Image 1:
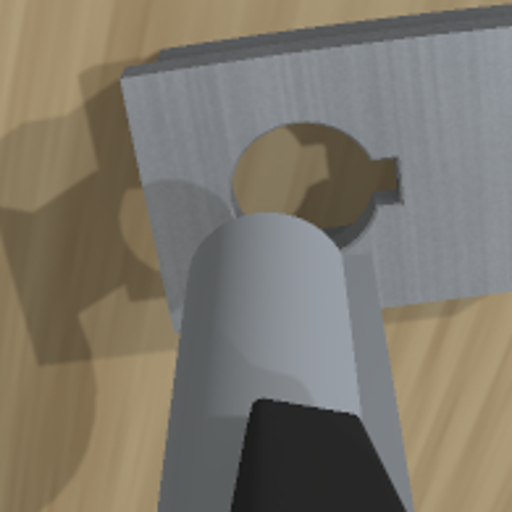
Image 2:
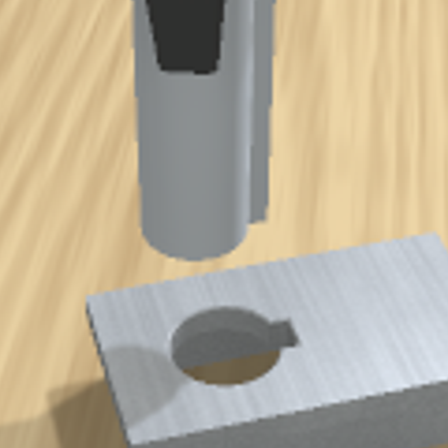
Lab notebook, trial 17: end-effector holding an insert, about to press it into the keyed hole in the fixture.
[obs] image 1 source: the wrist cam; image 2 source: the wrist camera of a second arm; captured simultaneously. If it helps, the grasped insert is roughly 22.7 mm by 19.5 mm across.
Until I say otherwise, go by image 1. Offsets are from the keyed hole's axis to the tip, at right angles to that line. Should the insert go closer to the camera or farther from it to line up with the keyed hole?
Farther

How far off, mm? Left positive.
5 mm

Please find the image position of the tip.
(267, 284)

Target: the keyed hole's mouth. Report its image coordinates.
(304, 194)

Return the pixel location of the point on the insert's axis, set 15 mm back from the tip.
(267, 353)

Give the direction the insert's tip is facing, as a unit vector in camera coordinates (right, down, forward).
[0.02, -0.51, 0.86]

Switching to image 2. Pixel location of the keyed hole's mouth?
(224, 344)

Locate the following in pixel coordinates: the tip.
(194, 224)

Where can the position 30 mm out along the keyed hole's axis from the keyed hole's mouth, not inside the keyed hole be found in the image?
(224, 224)

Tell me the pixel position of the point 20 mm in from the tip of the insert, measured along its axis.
(194, 136)

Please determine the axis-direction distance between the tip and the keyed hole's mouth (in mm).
30

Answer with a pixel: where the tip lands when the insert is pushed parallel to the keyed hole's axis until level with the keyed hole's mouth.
(197, 344)

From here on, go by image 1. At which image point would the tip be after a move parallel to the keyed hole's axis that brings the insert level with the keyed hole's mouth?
(268, 188)

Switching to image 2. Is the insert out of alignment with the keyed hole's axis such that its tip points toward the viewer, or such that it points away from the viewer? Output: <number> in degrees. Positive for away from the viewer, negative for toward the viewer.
+2.2

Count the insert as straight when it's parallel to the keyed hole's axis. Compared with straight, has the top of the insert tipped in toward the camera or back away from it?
It has tipped 2.2 degrees in toward the camera.
